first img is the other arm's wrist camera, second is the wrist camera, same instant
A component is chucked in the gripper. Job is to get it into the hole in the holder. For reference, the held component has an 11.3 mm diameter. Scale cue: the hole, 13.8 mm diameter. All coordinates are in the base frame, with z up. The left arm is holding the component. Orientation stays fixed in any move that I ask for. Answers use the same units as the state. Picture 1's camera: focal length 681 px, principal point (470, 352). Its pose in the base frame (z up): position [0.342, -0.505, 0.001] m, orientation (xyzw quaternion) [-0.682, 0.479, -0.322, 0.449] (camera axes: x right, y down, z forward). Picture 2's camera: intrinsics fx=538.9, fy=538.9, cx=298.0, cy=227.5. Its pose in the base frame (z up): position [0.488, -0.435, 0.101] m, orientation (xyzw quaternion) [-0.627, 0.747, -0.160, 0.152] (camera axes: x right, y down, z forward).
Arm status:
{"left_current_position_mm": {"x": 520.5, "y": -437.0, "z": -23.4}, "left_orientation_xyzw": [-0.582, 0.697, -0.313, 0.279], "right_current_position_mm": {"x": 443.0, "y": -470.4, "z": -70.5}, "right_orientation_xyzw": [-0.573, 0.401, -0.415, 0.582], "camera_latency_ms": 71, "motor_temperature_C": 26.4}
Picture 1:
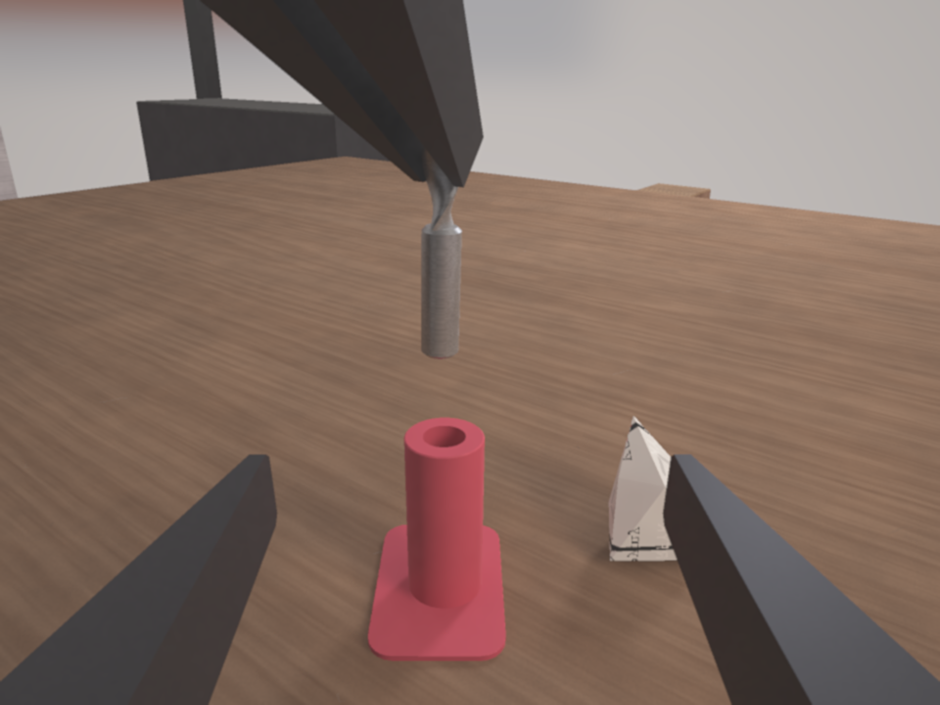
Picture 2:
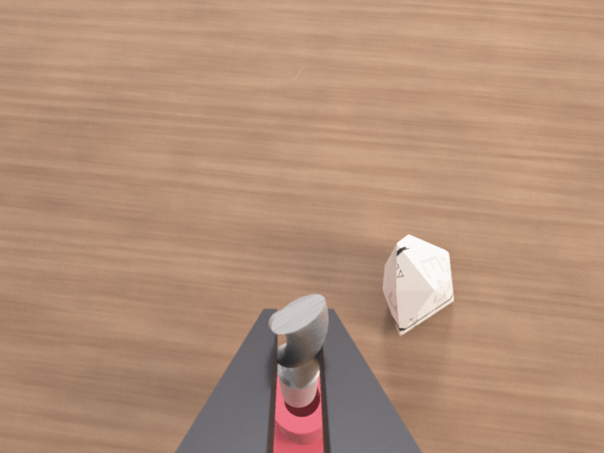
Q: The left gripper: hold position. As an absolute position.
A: {"x": 520.5, "y": -437.0, "z": -23.4}

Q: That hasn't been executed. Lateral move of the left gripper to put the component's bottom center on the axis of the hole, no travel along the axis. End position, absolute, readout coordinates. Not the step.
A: {"x": 522.0, "y": -437.7, "z": -23.4}
